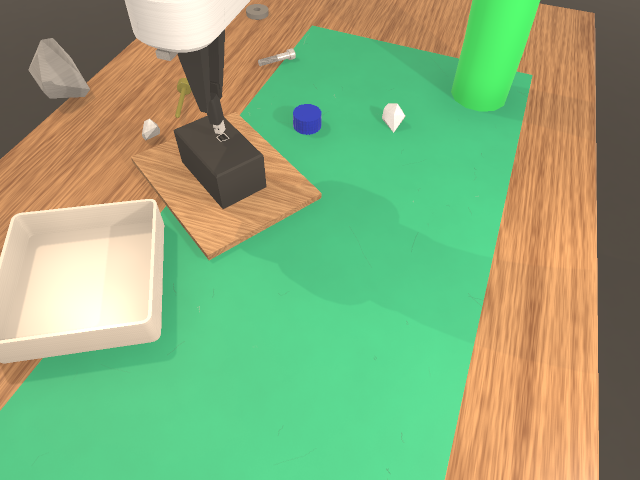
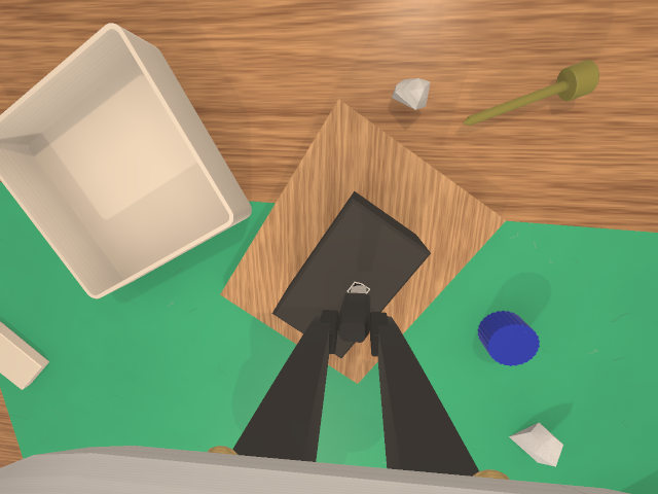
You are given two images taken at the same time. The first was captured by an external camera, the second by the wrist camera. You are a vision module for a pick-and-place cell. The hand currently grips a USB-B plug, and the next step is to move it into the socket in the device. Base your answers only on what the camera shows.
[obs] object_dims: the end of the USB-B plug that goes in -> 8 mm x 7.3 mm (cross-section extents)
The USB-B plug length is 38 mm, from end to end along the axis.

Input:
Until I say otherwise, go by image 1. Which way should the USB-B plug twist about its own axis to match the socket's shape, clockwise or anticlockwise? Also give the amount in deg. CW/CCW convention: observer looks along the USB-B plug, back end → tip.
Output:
clockwise, 34 degrees
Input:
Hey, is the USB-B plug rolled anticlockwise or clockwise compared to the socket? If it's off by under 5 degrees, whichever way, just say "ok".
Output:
anticlockwise
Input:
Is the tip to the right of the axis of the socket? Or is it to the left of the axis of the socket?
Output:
left
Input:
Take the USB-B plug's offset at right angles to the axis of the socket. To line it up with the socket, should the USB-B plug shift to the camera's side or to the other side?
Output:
the camera's side
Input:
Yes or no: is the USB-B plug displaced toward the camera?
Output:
No
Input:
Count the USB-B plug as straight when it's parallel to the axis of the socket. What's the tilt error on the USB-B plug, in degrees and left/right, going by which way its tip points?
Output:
4° right
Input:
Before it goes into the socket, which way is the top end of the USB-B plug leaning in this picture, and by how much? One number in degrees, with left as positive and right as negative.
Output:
4°
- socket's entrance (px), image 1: (222,137)
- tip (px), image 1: (219,131)
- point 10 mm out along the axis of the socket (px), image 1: (221,128)
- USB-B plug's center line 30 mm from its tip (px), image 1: (212,103)
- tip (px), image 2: (358,292)
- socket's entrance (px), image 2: (357,291)
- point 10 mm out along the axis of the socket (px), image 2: (357,299)
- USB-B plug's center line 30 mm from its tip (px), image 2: (354,322)
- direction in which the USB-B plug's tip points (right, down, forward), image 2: [0.16, -0.23, 0.96]
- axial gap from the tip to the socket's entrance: 6.3 mm
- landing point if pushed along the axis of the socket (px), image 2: (358,287)
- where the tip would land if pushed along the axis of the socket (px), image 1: (220,136)
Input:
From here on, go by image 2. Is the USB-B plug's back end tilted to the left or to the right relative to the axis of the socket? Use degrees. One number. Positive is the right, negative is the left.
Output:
-3
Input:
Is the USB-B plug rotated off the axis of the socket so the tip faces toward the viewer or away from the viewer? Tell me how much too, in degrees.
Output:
away, 2 degrees
